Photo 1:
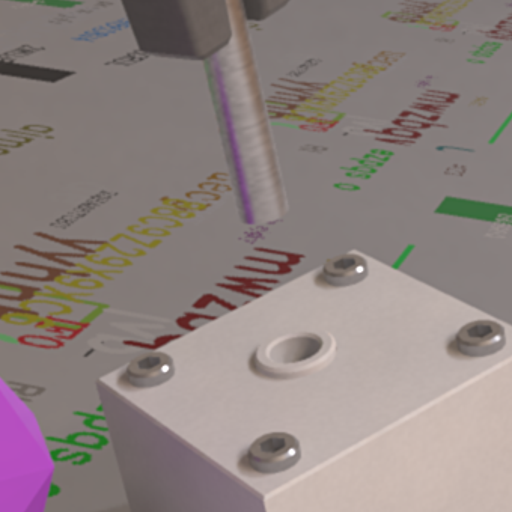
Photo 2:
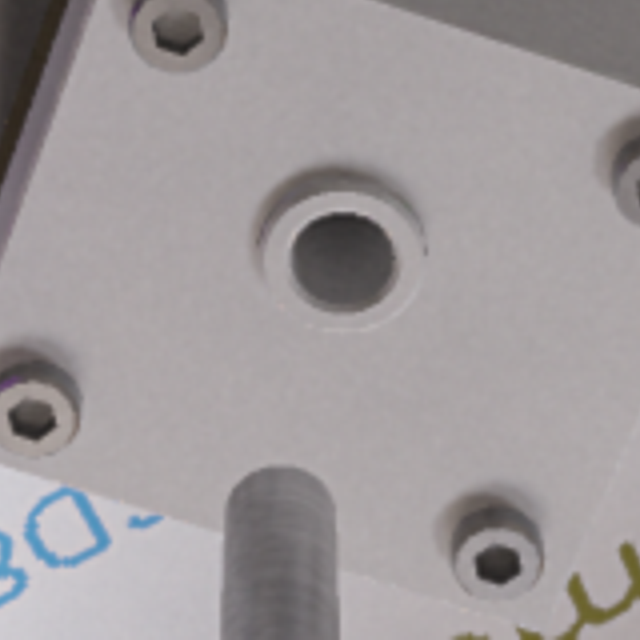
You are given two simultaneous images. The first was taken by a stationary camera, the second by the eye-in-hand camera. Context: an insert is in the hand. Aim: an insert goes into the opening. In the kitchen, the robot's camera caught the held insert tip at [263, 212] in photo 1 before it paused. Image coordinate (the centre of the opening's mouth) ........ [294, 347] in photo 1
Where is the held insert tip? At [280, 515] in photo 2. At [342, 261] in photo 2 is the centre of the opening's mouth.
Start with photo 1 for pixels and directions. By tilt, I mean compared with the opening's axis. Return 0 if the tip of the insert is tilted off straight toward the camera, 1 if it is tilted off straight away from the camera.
0
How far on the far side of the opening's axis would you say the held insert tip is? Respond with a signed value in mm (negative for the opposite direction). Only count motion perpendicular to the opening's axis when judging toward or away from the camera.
-4.2
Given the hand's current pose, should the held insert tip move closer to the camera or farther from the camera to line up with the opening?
farther
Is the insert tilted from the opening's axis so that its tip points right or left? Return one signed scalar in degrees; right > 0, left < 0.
0
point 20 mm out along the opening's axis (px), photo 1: [263, 207]
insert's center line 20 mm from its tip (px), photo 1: [228, 57]
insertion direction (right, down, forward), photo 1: [0.19, 0.89, 0.42]
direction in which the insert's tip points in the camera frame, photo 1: [0.20, 0.90, 0.38]
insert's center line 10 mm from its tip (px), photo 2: [279, 633]
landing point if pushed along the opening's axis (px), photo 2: [290, 299]
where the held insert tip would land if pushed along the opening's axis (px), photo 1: [296, 364]
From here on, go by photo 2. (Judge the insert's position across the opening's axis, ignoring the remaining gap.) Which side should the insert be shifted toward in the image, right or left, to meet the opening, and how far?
Right, 3.2 mm
